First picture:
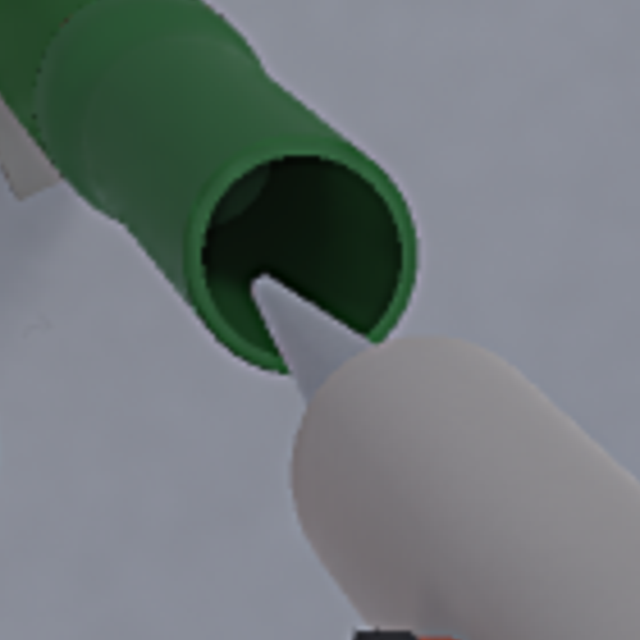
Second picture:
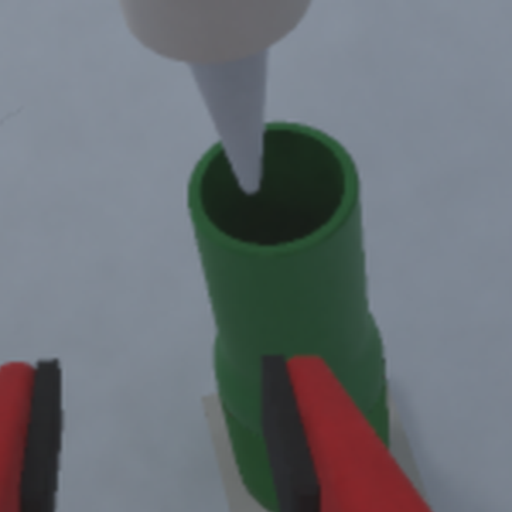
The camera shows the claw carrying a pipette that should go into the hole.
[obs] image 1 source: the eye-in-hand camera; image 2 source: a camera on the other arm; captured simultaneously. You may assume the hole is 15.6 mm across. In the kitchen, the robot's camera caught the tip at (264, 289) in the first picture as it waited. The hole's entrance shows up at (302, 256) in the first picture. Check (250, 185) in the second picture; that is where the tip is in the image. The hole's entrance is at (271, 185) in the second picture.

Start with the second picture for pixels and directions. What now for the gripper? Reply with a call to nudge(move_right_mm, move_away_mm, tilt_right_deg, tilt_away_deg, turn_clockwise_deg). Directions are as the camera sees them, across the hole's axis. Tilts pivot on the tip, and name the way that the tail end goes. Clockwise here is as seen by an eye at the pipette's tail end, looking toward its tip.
nudge(2.2, 5.2, 0, 1, 0)
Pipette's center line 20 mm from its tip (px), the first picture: (374, 414)
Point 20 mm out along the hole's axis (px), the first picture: (414, 369)
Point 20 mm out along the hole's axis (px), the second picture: (252, 60)
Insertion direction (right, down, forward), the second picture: [0.19, 0.57, 0.80]
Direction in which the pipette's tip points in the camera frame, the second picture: [0.19, 0.57, 0.80]
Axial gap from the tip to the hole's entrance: 7 mm
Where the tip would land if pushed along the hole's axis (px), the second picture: (257, 228)
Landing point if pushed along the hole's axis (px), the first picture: (229, 251)
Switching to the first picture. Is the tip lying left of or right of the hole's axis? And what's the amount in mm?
Left, 6 mm
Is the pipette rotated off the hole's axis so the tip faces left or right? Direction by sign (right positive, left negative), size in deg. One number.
1
